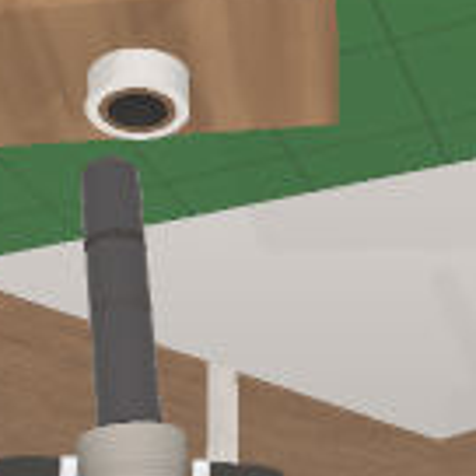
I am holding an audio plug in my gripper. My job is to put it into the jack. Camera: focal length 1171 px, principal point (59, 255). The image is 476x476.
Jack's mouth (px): (137, 110)
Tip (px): (108, 166)
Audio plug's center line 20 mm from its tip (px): (122, 341)
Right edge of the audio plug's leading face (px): (129, 165)
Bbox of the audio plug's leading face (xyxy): [88, 156, 129, 176]
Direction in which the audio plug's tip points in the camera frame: [-0.05, -0.90, 0.43]
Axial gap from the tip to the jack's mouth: 0.9 cm
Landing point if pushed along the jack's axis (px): (112, 94)
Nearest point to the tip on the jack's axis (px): (134, 182)

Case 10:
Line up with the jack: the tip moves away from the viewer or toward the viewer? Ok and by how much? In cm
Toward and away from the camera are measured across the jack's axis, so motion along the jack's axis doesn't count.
0.3 cm away

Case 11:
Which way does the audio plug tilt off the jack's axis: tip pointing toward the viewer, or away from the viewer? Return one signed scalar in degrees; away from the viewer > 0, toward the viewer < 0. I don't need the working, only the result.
-2
